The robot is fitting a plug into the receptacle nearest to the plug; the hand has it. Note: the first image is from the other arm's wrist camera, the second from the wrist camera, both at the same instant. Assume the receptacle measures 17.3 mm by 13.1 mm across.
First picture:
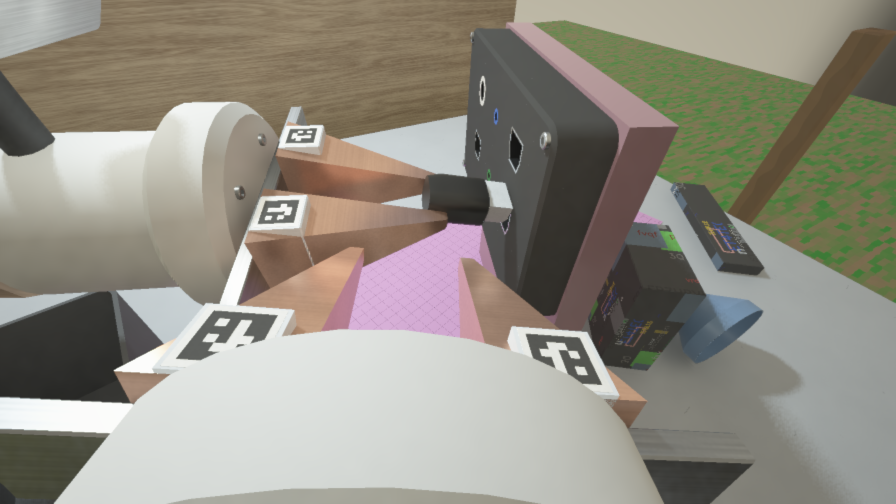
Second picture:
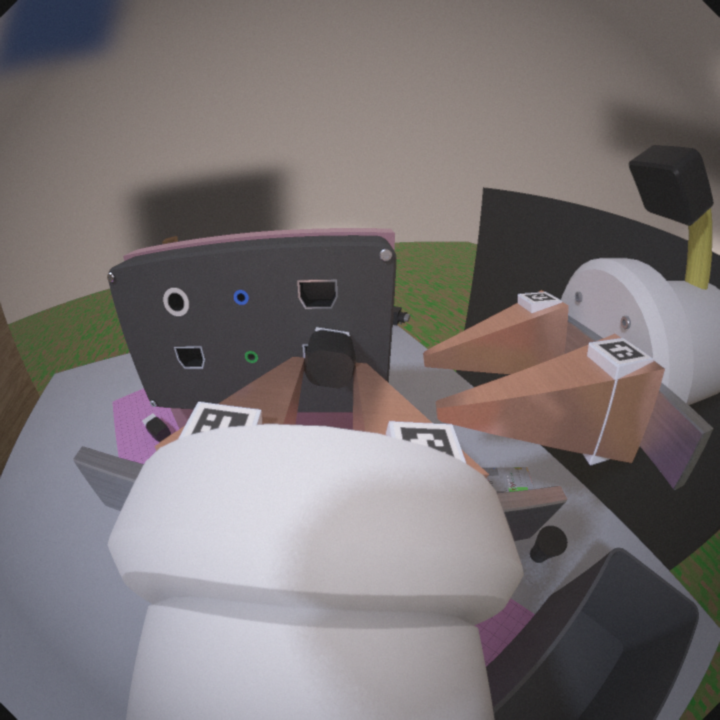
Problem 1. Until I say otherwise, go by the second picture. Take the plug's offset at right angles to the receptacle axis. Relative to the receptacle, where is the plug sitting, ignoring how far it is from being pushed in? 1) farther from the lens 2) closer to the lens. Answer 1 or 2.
2
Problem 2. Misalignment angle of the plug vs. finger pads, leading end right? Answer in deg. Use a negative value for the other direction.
-1.2
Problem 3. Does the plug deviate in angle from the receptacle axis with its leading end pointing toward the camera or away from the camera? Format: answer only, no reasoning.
Away
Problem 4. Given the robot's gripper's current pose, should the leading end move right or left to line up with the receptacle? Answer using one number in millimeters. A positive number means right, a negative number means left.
-4
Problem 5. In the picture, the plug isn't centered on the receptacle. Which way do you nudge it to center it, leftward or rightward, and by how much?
Leftward, 4 mm
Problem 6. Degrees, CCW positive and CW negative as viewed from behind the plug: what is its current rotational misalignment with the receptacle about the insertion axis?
-10.8°
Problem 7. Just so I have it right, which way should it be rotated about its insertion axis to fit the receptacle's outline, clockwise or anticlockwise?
Anticlockwise
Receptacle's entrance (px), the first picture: [504, 215]
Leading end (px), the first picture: [504, 204]
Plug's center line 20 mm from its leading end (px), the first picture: [464, 200]
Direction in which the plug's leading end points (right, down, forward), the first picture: [0.96, 0.06, 0.26]
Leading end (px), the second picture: [330, 341]
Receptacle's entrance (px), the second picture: [321, 356]
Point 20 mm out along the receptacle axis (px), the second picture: [318, 378]
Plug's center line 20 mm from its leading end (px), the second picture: [330, 354]
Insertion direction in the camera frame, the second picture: [-0.03, -0.53, 0.85]
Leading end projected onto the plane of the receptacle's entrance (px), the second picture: [330, 339]
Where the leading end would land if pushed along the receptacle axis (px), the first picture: [509, 204]
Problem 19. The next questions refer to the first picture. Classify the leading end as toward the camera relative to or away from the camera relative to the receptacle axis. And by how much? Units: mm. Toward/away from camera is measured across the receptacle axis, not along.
11 mm toward
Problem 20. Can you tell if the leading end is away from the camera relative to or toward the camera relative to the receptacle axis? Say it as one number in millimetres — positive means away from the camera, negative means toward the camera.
-11
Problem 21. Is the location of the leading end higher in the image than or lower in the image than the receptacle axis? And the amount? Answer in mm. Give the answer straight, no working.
5 mm higher
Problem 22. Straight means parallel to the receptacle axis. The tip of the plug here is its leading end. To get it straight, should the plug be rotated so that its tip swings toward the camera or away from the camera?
Toward the camera
